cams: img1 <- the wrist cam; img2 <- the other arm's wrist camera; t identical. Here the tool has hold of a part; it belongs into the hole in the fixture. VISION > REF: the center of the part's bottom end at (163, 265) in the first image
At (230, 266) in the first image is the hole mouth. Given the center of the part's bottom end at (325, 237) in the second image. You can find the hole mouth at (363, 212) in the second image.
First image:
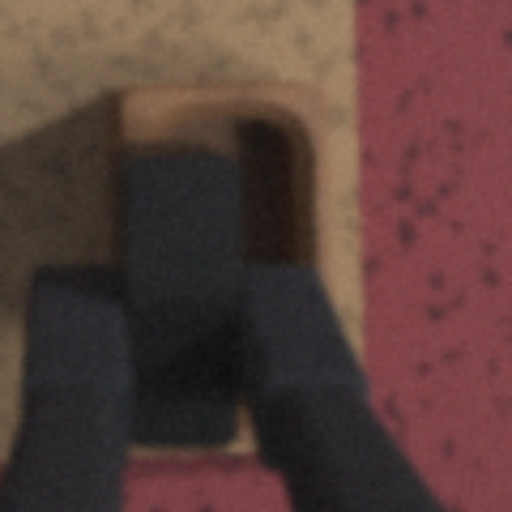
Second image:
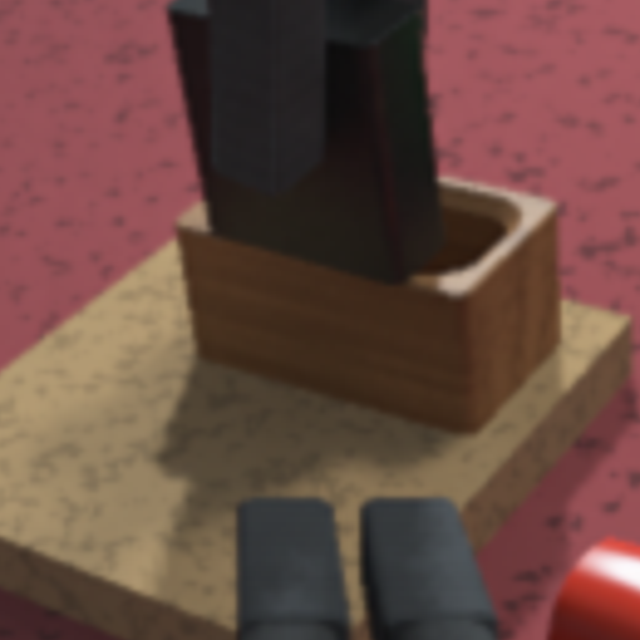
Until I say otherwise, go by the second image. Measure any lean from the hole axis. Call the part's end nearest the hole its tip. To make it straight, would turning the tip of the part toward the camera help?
Yes
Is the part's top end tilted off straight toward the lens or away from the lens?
Toward the lens, 2.7 degrees.
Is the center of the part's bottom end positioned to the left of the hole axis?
Yes
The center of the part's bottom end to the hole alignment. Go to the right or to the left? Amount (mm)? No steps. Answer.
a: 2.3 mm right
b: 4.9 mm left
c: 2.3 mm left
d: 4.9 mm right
d
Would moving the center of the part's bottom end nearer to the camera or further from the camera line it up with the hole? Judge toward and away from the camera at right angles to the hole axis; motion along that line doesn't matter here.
Further
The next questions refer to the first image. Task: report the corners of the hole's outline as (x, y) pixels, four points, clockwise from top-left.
(154, 121), (296, 116), (305, 409), (163, 416)
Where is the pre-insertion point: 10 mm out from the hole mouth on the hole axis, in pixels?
(244, 276)
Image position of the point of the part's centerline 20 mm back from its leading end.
(176, 289)
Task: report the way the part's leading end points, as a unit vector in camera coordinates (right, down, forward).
[-0.01, -0.04, 1.00]
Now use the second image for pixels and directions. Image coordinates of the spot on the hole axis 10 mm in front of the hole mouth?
(355, 138)
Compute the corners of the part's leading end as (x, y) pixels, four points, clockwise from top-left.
(202, 233), (257, 189), (452, 240), (400, 290)
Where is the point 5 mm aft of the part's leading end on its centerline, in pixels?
(319, 200)
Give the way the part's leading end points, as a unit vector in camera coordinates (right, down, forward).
[0.15, 0.81, 0.57]
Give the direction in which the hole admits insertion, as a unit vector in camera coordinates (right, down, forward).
[0.12, 0.84, 0.53]
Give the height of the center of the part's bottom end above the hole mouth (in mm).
0.5 mm
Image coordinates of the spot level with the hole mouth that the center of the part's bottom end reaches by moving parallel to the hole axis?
(325, 240)
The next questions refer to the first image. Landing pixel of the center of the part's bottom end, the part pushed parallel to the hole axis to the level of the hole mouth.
(163, 265)
